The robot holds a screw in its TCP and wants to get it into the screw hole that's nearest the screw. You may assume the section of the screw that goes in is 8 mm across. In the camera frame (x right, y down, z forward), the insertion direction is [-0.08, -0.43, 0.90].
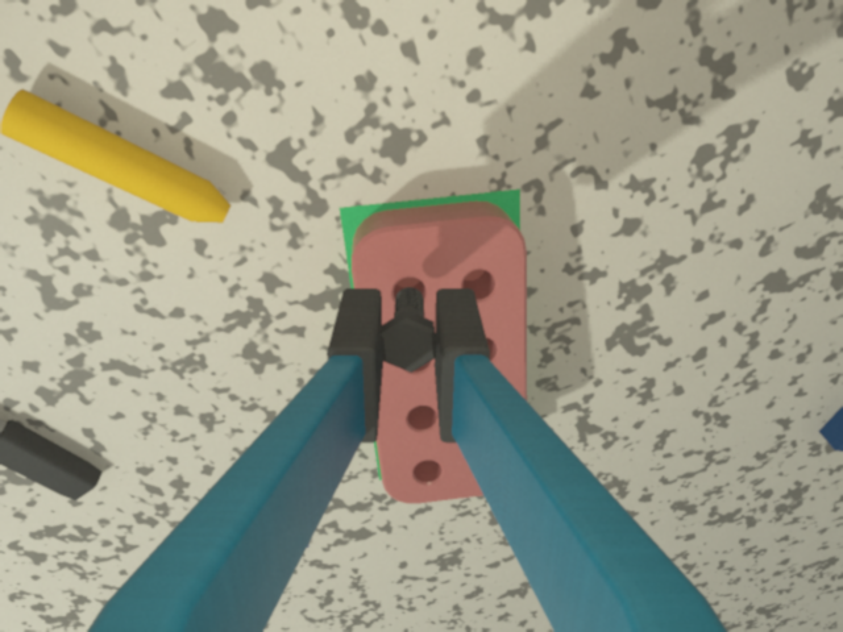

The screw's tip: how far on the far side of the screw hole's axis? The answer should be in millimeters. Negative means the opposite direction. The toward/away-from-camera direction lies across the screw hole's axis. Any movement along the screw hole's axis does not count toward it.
-1.8

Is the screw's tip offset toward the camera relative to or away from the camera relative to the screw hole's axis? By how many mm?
1.8 mm toward

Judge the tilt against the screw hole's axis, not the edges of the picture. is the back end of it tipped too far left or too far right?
left

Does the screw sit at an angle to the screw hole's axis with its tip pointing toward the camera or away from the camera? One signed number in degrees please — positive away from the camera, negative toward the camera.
1
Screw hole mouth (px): [410, 293]
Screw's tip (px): [409, 299]
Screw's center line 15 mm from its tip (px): [409, 324]
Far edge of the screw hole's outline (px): [412, 307]
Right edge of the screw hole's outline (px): [426, 290]
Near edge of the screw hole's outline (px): [407, 278]
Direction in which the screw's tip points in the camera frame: [-0.01, -0.43, 0.90]
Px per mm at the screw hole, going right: 3.5
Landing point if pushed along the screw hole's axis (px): [407, 287]
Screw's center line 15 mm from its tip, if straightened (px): [413, 324]
